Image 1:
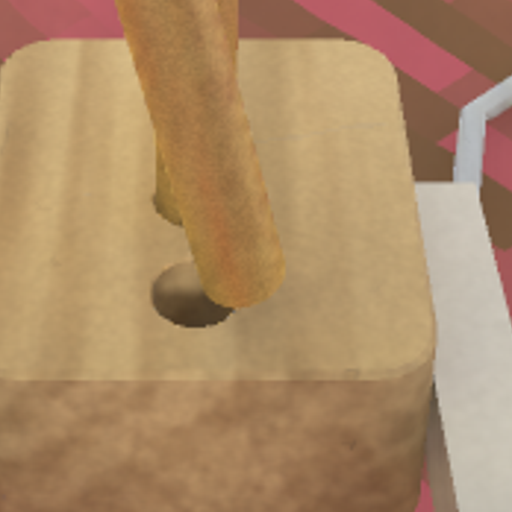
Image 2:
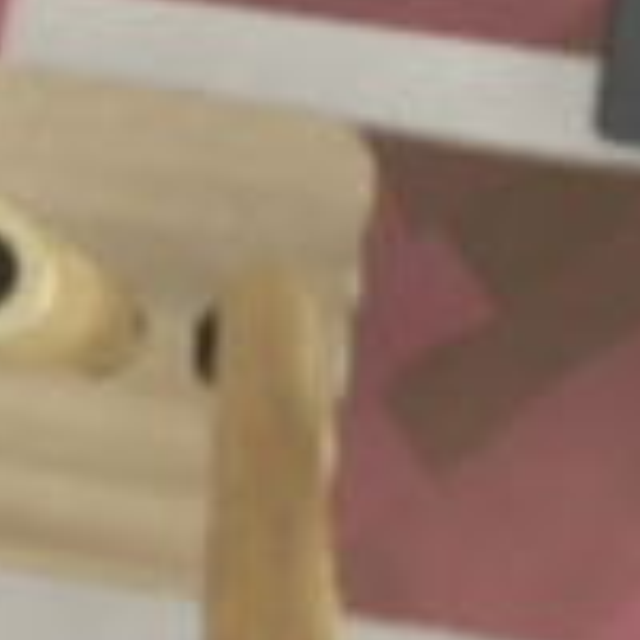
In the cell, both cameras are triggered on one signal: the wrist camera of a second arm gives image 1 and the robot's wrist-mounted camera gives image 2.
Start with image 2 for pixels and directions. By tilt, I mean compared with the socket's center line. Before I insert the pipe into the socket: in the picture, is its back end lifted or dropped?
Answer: Dropped
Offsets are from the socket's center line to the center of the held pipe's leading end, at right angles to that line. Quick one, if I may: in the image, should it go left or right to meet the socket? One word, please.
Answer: left
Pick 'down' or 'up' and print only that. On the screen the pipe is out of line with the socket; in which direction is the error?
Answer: up
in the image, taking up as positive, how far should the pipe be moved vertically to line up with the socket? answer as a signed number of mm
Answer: -3 mm
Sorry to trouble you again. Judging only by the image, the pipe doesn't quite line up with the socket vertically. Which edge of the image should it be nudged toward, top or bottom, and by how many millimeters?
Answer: Bottom, 3 mm
